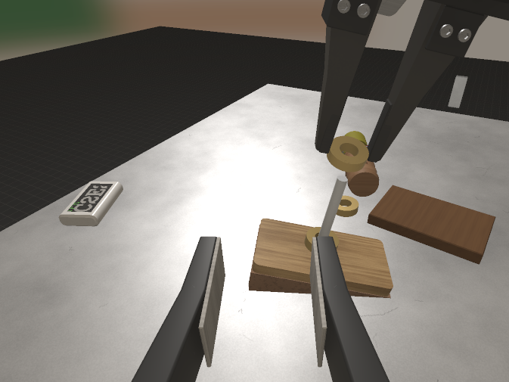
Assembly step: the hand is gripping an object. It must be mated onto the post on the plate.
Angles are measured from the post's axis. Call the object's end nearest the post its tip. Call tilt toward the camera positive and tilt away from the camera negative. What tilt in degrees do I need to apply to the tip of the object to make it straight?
+16°
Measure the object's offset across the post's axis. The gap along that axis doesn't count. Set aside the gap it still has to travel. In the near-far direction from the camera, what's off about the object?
It's too near the camera.
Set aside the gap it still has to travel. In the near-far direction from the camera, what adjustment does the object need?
Move it farther from the camera.
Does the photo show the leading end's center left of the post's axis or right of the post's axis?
Left
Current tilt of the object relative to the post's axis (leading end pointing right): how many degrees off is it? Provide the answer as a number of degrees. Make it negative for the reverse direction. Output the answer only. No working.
-3
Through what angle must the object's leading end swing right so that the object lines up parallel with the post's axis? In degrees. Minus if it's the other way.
3
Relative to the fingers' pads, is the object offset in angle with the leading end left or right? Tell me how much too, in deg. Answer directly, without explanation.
Right, 4°
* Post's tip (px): (342, 178)
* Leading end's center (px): (345, 158)
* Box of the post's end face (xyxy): [337, 175, 347, 181]
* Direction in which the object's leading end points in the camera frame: [-0.14, 0.62, 0.77]
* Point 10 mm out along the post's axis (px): (347, 163)
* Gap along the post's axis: 13.6 mm
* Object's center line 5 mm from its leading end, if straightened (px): (348, 149)
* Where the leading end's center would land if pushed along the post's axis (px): (338, 179)
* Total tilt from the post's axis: 16°
